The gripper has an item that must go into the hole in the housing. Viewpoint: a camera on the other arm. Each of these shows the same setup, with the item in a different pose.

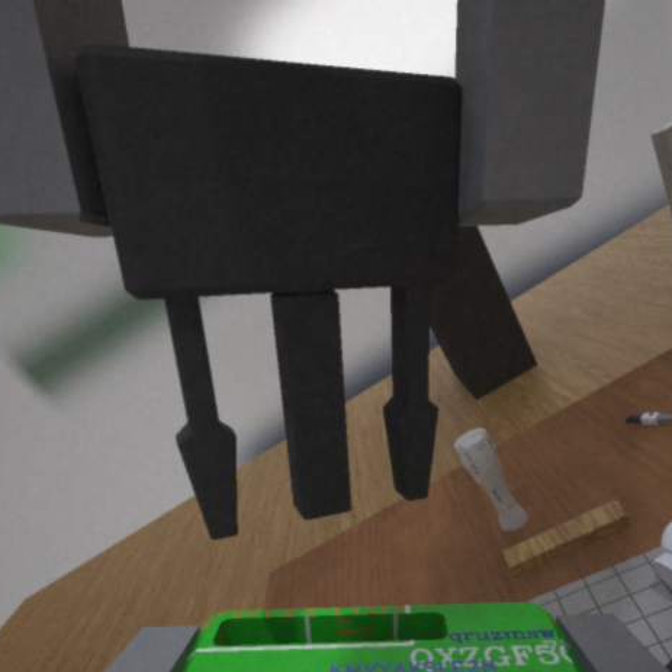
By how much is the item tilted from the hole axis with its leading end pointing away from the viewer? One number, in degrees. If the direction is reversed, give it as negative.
+1
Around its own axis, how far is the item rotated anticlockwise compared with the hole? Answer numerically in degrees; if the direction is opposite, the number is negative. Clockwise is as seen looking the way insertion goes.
+21
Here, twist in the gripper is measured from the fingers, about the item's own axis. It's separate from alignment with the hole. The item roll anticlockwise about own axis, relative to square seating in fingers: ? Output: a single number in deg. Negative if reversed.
+21
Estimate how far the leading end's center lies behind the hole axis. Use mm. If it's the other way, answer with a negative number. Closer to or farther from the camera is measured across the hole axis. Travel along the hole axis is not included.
+0.4
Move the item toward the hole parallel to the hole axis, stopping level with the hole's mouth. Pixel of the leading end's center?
(331, 627)

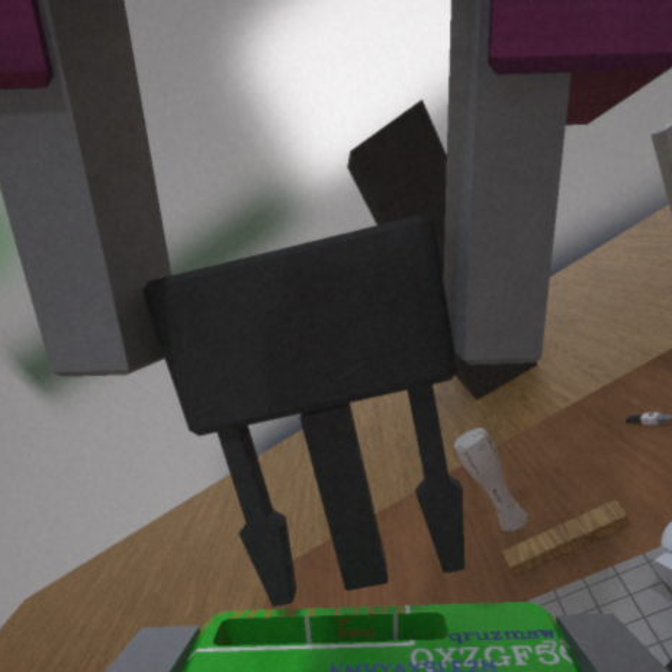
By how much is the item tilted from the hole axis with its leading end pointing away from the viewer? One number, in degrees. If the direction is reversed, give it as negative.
-6
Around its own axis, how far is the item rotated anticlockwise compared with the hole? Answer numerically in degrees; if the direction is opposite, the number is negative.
0
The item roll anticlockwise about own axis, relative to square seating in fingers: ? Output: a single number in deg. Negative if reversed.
0
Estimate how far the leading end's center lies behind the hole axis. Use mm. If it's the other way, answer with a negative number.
+5.0
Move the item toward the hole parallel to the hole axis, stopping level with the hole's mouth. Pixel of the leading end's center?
(368, 608)

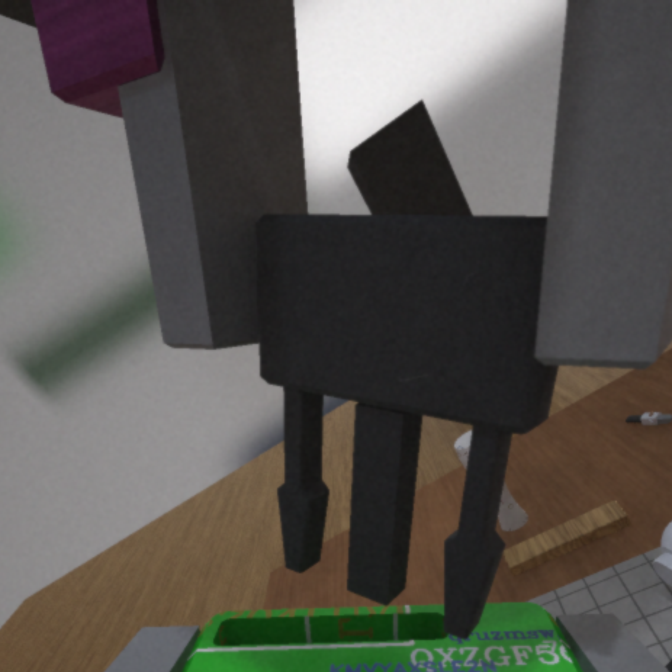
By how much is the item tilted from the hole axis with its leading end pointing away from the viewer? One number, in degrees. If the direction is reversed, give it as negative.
0
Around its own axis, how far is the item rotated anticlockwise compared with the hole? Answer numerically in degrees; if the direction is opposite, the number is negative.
-32
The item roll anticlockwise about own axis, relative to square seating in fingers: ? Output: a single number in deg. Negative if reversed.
0
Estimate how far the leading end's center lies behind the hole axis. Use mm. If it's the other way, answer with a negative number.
-1.3
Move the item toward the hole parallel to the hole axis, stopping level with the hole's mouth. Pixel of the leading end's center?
(377, 630)

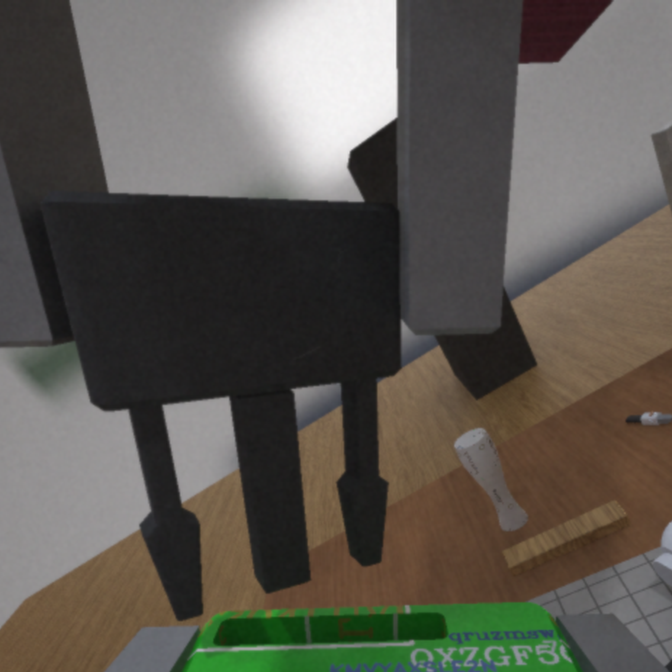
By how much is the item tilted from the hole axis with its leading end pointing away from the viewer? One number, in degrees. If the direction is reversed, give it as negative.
0
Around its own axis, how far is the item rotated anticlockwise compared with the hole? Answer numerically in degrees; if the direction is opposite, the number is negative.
+27
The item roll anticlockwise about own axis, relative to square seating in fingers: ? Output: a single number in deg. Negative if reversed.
+27
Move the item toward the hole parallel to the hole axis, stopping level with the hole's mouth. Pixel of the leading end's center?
(288, 630)

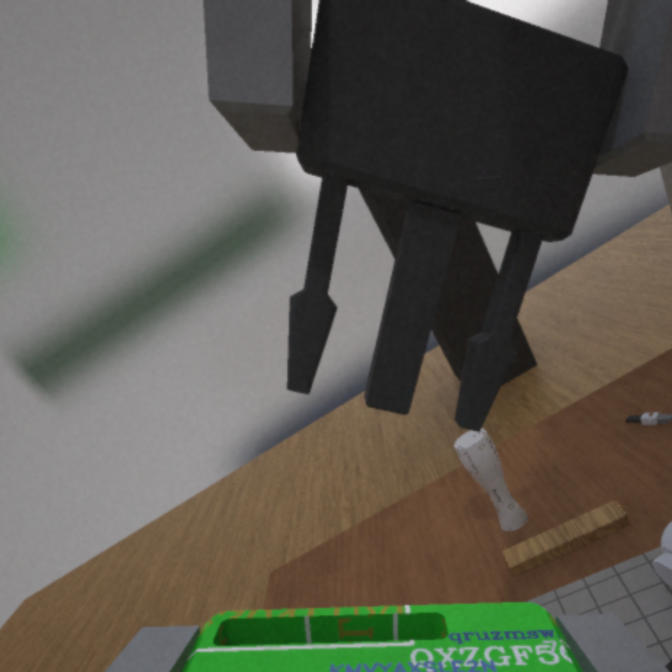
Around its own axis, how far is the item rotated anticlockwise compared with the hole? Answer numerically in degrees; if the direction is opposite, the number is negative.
+3
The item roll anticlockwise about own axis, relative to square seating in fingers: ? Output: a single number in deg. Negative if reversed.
+3
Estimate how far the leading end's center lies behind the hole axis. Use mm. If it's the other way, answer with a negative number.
+16.0
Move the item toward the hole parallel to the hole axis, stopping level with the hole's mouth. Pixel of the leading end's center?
(388, 574)

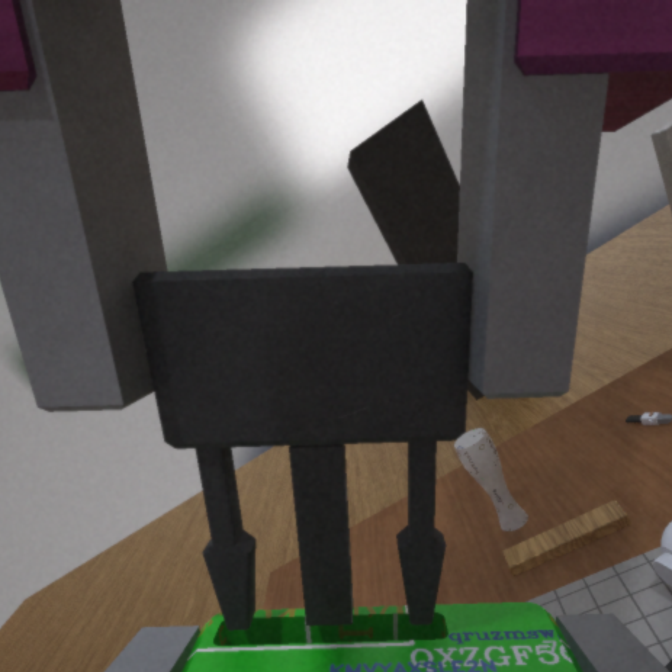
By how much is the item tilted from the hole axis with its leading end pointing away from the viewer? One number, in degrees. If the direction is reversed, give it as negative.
0
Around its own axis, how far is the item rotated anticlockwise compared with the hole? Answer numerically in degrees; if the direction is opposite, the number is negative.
0
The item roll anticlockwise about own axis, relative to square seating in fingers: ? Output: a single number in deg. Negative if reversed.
0
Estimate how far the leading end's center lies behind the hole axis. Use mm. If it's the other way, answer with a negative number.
0.0
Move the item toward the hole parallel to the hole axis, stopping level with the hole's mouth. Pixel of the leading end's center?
(331, 628)

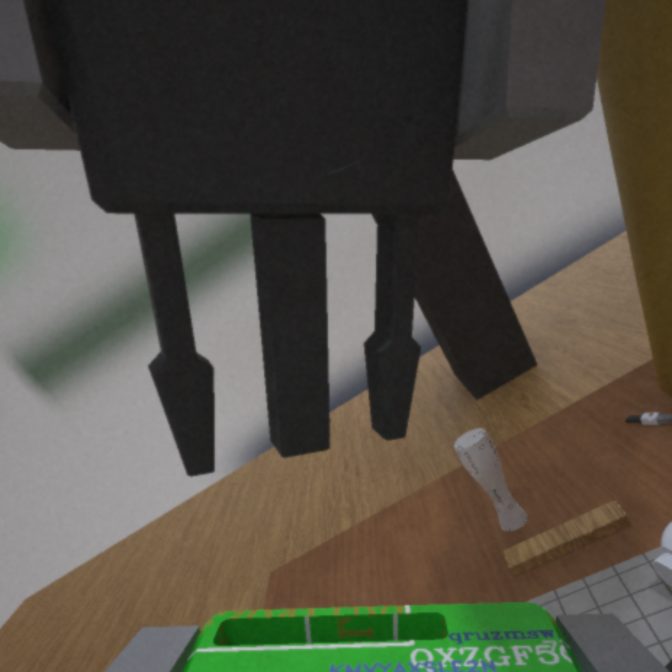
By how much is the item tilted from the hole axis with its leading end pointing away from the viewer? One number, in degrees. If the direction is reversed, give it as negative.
+9
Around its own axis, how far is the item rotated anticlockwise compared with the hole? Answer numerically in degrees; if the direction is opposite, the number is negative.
+25
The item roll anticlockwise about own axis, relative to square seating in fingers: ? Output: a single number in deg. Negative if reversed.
+10
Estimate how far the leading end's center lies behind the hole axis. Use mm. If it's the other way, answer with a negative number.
+3.7
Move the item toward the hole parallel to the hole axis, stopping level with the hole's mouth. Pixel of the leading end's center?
(315, 616)

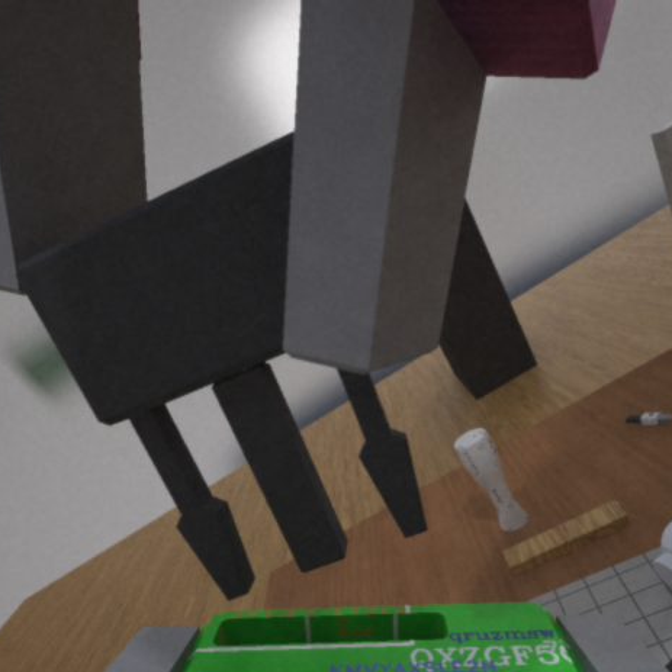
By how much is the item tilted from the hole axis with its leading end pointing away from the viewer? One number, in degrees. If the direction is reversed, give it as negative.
-7
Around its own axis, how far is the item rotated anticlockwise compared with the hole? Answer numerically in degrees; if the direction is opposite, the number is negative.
-1
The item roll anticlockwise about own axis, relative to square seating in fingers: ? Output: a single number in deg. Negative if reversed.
+26
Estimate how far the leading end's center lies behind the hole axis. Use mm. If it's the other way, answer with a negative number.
0.0
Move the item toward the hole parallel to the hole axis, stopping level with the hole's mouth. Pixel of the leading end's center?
(331, 628)
